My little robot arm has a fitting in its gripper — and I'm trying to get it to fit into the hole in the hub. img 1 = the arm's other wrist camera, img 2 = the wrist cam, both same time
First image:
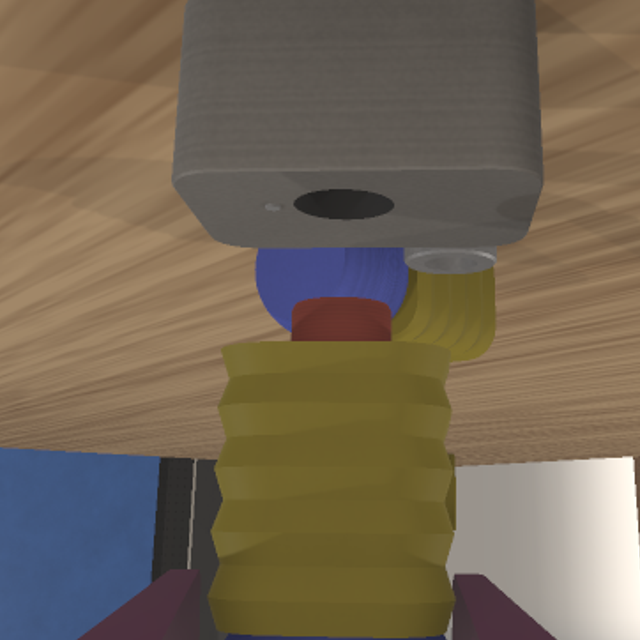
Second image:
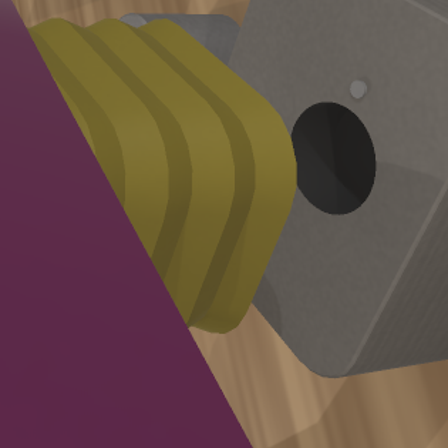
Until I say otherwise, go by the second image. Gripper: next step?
It's lined up and straight, so slide it straight in.
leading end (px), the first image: (341, 306)
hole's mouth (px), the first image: (343, 205)
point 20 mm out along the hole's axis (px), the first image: (341, 356)
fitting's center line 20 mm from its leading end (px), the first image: (339, 469)
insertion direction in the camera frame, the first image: [0.01, -0.95, 0.32]
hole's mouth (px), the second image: (329, 157)
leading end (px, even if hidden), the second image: (235, 164)
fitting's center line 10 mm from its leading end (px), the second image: (159, 169)
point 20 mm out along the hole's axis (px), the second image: (187, 166)
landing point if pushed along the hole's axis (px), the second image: (331, 159)
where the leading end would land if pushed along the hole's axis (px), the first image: (343, 204)
